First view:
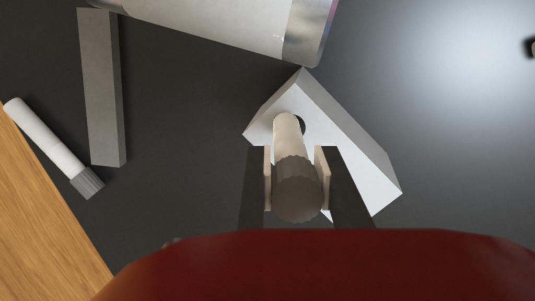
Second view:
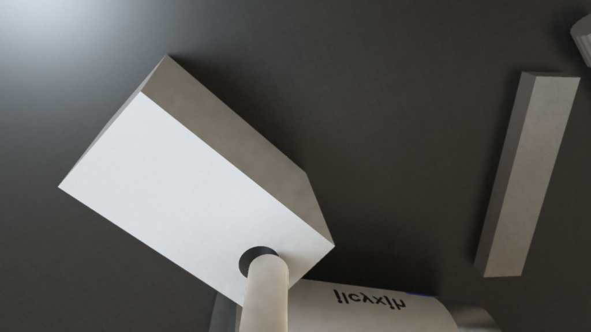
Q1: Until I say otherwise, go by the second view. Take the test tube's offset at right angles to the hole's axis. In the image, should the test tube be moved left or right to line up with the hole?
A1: Left

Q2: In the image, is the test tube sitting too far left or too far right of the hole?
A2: Right

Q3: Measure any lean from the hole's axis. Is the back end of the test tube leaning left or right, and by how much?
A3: Left, 8°

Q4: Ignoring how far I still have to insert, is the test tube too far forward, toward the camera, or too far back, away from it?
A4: It's too far back.
